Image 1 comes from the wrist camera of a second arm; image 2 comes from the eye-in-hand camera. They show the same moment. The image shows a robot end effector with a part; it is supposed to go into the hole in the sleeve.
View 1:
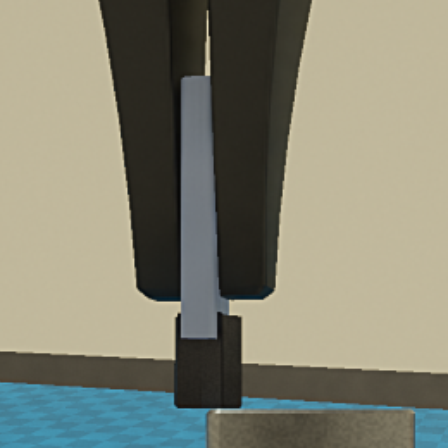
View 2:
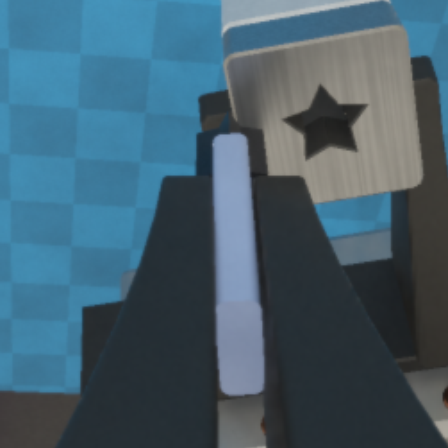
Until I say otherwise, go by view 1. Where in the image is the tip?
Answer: (205, 407)
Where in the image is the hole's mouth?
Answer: (308, 409)
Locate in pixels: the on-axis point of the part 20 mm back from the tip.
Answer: (205, 238)
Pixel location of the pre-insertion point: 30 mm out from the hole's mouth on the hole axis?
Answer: (308, 154)
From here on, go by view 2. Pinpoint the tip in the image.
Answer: (230, 140)
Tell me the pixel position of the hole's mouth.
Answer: (326, 124)
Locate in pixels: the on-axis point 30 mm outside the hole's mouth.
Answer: (365, 275)
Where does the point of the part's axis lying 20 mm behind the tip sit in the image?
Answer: (234, 233)
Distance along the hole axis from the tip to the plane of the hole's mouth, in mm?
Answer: 0 mm
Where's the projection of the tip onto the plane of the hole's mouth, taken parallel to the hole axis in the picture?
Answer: (230, 139)
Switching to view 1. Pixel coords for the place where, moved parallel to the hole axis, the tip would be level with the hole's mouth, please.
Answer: (205, 409)
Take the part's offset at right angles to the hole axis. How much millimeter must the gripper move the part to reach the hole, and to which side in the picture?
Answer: 12 mm to the right
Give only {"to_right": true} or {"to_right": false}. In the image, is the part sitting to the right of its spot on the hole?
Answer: {"to_right": false}
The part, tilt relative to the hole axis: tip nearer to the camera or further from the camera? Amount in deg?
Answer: 0°
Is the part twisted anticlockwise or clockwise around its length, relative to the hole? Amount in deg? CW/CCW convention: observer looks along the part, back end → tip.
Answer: 7° clockwise
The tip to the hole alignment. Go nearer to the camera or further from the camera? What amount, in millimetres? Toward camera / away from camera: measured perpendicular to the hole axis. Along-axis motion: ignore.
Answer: 1 mm nearer
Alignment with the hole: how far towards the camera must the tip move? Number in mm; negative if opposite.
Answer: 1
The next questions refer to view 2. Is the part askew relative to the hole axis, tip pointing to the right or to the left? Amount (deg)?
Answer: 0°
